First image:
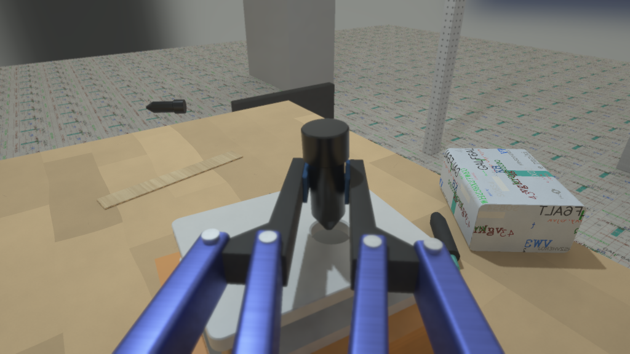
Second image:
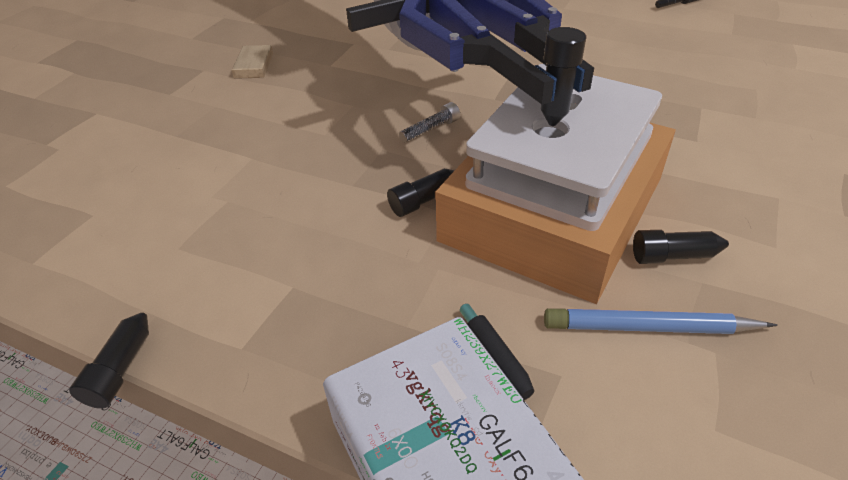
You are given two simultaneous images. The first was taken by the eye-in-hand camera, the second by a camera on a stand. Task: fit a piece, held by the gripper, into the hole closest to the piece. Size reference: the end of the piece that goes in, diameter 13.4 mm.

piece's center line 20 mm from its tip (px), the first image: (327, 185)
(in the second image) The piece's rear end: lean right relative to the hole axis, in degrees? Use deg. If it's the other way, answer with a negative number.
+1
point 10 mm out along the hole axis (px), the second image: (553, 108)
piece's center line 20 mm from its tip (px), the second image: (558, 85)
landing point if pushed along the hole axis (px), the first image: (328, 230)
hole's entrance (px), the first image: (331, 230)
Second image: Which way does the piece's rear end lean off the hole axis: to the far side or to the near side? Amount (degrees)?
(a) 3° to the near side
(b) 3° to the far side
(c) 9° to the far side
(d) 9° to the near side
b
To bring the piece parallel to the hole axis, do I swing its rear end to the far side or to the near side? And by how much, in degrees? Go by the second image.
3° to the near side
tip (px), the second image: (552, 124)
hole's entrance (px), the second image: (550, 127)
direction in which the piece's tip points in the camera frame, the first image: [0.05, 0.86, 0.51]
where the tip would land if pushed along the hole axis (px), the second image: (552, 126)
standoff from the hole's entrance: 0.0013 m
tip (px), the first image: (328, 227)
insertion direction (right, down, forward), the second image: [0.03, 0.72, 0.70]
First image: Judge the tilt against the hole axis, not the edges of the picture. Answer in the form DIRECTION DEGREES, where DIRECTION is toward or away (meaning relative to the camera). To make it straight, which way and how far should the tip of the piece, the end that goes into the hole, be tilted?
toward 2
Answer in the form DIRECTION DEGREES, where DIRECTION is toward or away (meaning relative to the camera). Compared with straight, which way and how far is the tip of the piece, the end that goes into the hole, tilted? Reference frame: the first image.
away 2
